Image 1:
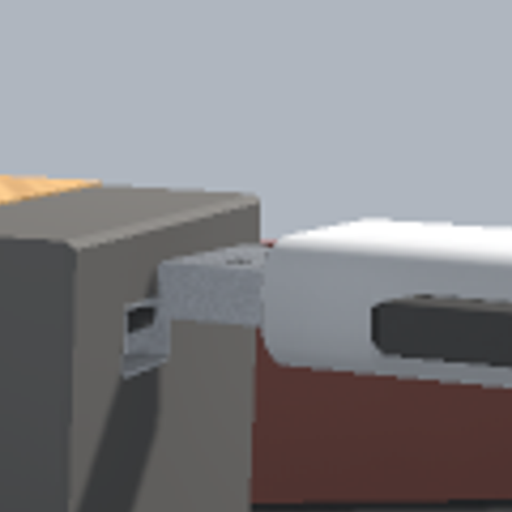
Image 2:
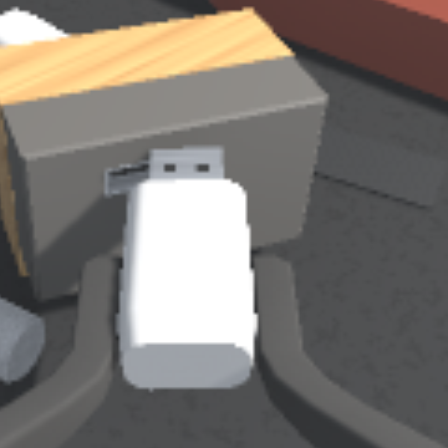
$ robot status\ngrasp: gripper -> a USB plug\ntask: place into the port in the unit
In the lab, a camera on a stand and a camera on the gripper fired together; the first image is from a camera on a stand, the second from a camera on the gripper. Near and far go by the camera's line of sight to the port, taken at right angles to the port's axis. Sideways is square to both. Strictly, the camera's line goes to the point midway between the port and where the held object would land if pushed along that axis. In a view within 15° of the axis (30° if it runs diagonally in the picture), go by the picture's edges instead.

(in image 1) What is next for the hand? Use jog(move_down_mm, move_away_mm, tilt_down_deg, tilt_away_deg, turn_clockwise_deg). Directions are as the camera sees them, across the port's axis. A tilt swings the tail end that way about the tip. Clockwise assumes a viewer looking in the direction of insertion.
jog(4.6, -6.9, -1, 22, 4)
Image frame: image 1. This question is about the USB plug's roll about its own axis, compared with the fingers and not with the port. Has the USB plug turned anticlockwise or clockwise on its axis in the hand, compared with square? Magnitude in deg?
Anticlockwise, 1°
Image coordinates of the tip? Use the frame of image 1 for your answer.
(202, 280)
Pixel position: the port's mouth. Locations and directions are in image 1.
(147, 334)
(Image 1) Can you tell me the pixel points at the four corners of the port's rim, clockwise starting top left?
(125, 311), (169, 296), (167, 356), (123, 373)
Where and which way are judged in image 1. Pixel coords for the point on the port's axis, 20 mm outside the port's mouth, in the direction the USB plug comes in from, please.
(394, 351)
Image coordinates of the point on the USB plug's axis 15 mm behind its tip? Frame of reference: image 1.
(355, 293)
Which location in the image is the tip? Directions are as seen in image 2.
(186, 158)
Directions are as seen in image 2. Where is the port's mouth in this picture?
(140, 175)
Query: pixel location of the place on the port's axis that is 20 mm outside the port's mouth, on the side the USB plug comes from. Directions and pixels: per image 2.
(182, 253)
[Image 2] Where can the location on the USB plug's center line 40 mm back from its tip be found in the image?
(186, 338)
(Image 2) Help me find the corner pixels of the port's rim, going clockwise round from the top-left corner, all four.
(105, 171), (174, 157), (173, 179), (106, 193)
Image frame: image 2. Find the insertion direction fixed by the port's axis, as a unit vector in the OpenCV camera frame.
[-0.37, -0.64, 0.67]
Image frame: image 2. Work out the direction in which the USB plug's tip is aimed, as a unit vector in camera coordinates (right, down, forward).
[0.00, -0.66, 0.75]
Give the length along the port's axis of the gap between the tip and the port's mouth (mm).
2.3 mm
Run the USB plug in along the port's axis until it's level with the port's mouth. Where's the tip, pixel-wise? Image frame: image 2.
(181, 150)
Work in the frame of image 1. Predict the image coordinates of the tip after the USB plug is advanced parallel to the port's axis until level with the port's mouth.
(174, 278)
